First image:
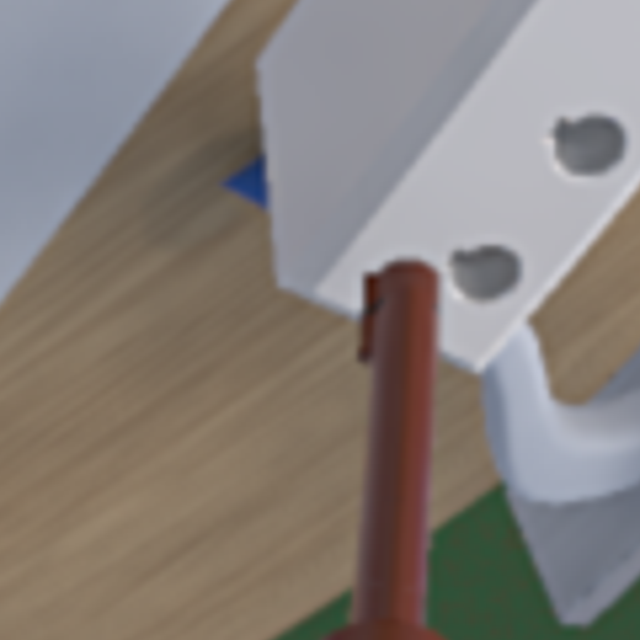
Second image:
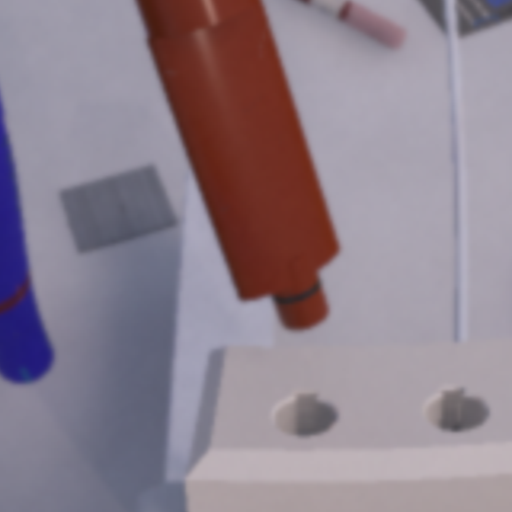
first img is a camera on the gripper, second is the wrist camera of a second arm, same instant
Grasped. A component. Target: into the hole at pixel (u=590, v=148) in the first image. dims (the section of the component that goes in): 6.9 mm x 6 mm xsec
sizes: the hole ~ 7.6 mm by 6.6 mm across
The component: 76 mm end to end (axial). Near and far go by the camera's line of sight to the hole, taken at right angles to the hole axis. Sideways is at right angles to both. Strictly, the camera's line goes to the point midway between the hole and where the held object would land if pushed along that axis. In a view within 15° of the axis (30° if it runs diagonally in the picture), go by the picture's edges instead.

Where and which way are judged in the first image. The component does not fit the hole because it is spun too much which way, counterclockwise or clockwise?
counterclockwise
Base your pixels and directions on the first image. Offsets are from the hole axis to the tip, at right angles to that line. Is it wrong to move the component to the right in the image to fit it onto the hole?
No
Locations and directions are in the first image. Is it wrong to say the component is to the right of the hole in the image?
Yes
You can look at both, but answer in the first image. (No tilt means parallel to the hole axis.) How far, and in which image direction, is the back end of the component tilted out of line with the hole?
11° to the left
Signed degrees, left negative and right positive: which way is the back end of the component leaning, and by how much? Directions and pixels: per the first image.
-11°
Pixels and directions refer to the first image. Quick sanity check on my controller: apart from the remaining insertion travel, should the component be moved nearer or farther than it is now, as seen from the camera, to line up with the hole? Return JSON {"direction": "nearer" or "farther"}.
{"direction": "nearer"}
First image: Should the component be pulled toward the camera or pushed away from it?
pulled
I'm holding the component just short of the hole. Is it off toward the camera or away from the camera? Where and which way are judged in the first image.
It's off away from the camera.
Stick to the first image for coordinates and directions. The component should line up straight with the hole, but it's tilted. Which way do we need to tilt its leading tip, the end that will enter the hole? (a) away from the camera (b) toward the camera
a
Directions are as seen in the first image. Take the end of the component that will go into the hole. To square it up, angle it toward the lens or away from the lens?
Away from the lens
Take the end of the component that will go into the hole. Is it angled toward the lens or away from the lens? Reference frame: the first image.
Toward the lens
